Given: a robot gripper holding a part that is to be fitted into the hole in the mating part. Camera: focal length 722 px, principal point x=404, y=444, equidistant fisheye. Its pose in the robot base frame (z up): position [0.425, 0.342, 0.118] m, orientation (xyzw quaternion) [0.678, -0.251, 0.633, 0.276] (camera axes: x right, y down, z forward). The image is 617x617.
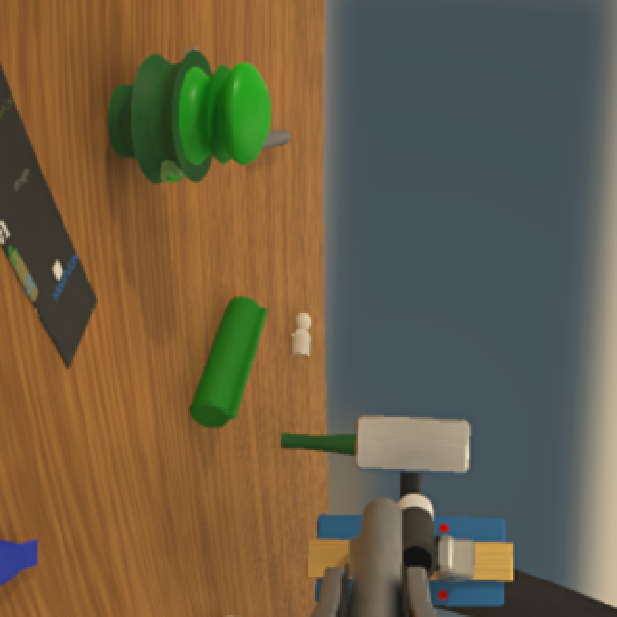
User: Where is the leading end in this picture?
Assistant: x=382, y=515
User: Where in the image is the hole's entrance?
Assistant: x=415, y=561
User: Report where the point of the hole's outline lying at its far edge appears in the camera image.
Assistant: x=414, y=577
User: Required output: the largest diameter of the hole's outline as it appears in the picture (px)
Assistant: 34 px
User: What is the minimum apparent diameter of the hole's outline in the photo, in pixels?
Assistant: 31 px
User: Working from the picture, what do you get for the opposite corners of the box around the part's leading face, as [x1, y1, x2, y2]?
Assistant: [363, 497, 401, 533]
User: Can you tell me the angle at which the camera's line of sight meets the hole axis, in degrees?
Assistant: 24 degrees
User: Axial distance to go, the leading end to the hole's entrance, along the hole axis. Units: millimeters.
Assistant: 27.2 mm
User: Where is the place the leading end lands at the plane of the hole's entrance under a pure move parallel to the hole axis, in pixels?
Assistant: x=385, y=486
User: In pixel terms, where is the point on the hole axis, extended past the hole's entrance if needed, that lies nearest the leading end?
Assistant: x=416, y=597
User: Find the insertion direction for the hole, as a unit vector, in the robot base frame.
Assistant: [0.87, -0.49, -0.06]
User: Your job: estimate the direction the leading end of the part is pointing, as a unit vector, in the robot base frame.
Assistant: [0.86, -0.51, -0.06]
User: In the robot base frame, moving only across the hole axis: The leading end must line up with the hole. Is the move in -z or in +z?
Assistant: +z
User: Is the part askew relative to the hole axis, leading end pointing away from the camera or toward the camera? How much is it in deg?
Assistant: away, 1 degree
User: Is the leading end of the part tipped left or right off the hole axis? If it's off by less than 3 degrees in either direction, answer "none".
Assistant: none
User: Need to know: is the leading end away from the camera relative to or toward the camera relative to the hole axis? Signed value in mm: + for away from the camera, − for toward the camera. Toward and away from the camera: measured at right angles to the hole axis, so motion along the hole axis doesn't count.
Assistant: -25.9
